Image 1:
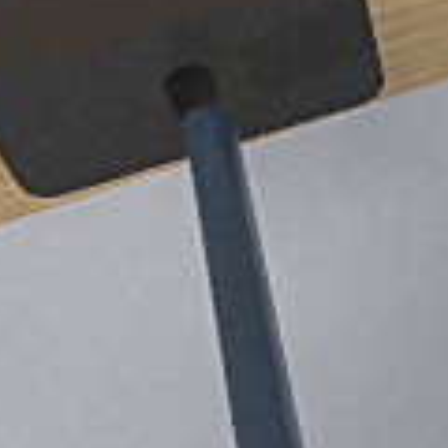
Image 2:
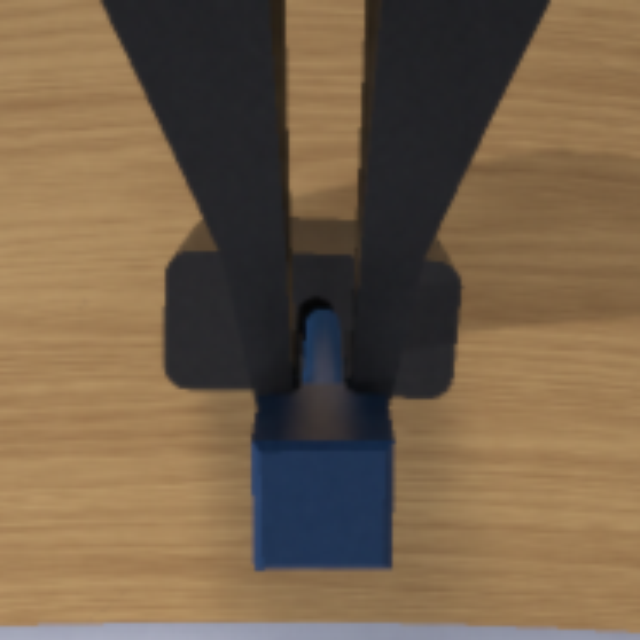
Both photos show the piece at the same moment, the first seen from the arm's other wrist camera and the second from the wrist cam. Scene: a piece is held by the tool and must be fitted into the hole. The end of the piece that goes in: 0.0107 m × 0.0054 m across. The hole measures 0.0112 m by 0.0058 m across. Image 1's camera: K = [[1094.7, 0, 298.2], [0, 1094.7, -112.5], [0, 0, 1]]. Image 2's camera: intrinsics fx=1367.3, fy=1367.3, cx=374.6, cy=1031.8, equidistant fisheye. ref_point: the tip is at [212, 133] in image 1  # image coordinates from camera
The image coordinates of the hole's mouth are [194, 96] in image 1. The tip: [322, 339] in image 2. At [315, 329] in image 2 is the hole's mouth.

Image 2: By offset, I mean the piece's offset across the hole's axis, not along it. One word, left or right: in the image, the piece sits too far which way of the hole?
right

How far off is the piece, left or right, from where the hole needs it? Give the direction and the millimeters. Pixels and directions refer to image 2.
1.2 mm right

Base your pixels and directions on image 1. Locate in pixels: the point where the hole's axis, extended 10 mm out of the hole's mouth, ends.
[206, 160]

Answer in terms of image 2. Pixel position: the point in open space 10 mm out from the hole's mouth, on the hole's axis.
[315, 342]

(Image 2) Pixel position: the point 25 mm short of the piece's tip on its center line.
[322, 374]

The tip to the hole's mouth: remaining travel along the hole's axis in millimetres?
6.1 mm

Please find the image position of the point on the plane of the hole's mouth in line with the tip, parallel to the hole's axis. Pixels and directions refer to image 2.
[322, 332]

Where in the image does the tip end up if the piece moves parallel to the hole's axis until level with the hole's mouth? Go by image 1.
[205, 95]
